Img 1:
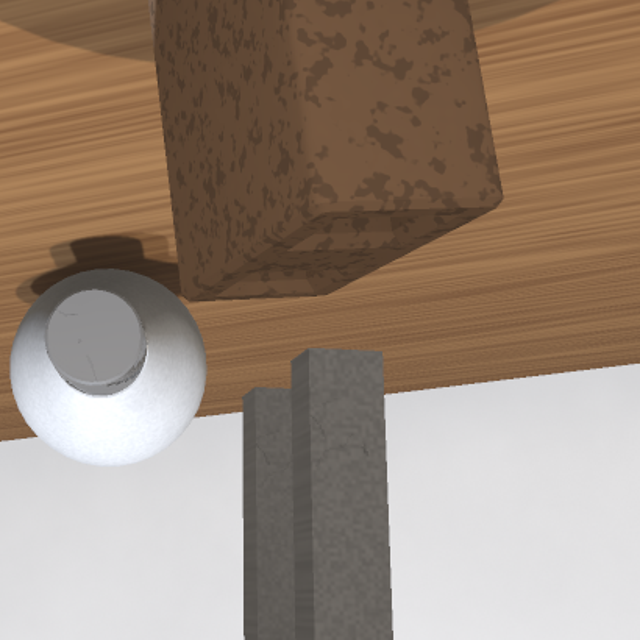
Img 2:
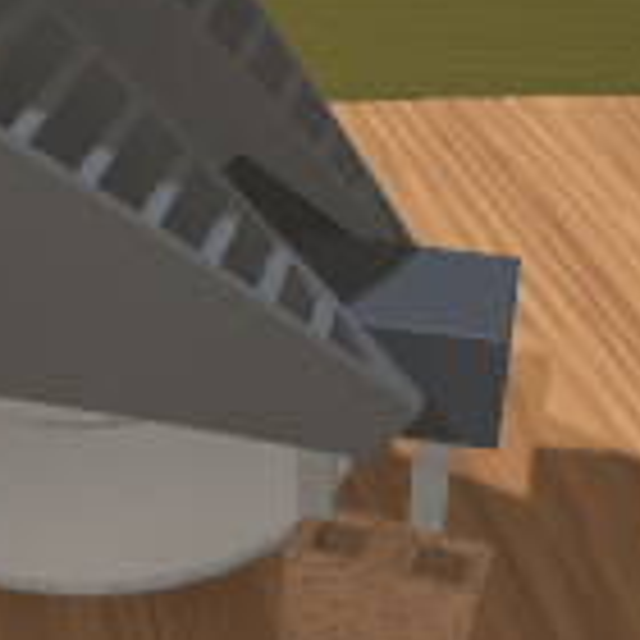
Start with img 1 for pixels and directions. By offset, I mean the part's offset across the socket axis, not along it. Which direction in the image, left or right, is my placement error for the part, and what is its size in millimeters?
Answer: Left, 2 mm

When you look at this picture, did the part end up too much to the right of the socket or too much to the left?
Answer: left

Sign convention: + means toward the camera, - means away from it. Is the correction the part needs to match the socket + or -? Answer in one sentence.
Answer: The correction is -.

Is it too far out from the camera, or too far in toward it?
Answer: Too far in toward the camera, 3 mm.

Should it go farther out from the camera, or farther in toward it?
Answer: Farther out from the camera, 3 mm.

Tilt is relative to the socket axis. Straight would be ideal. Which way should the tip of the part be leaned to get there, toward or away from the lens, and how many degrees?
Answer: Toward the lens, 3°

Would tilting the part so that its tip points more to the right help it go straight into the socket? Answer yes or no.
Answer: no

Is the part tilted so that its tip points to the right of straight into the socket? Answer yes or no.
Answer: yes

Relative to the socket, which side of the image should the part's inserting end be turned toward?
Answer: Left
